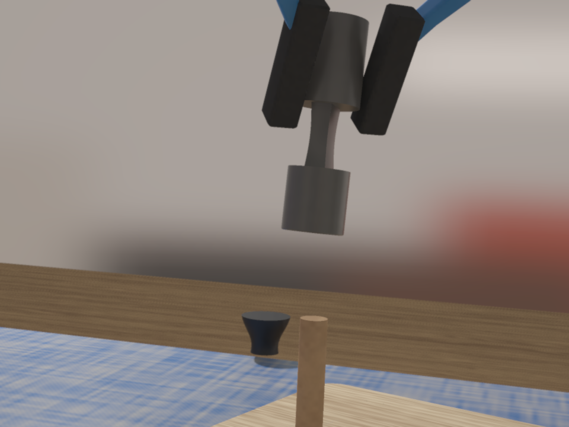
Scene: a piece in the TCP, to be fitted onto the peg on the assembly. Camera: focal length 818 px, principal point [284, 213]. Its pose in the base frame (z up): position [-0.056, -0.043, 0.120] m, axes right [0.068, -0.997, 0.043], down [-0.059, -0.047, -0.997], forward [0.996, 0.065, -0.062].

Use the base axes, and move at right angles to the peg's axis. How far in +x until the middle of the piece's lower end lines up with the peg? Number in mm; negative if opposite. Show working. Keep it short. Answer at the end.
Move right ≈ 1.4 mm, along [0.03, -1.00, 0.00]
Move away from the camera ≈ -4.0 mm, along [1.00, 0.03, 0.00]
x: 1.4 × 0.03 + -4.0 × 1.0 = -4.0 mm
Answer: -4.0
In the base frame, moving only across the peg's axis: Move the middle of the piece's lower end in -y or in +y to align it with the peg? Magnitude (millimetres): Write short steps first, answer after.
Move right ≈ 1.4 mm, along [0.03, -1.00, 0.00]
Move away from the camera ≈ -4.0 mm, along [1.00, 0.03, 0.00]
y: 1.4 × -1.0 + -4.0 × 0.03 = -1.5 mm
Answer: -y, 1.5 mm
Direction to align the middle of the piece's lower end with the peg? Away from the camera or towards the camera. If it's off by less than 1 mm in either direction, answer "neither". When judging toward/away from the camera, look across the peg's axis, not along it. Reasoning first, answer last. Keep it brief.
Bottom at [312, 232], peg at [313, 318]
Gap along the axis ≈ 20.7 mm
Pushed straight on, it lands at [308, 315]
Its miss has a component of 3.0 px away from the camera
Scale that way ≈ 0.76 px/mm
Offset = 3.0 / 0.76 = 3.9 mm
Answer: towards
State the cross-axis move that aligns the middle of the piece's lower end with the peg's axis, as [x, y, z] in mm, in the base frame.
[-4.0, -1.5, 0.0]
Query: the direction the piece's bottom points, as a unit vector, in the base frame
[-0.07, 0.06, -1.00]
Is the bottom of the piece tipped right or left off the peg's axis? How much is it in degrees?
left, 4 degrees
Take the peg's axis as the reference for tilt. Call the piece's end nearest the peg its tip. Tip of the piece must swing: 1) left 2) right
2
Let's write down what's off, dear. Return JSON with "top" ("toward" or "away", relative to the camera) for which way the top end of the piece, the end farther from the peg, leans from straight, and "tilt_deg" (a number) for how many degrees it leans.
{"top": "away", "tilt_deg": 4}
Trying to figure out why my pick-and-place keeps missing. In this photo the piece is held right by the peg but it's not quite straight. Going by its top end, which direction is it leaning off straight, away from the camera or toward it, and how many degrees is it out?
Away from the camera, 4°
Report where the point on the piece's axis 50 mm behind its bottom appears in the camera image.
[334, 32]
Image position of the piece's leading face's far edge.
[312, 231]
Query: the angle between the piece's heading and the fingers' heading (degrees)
35 degrees
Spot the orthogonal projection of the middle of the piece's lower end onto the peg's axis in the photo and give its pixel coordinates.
[317, 234]
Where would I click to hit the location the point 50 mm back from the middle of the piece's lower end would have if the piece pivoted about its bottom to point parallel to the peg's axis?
[321, 28]
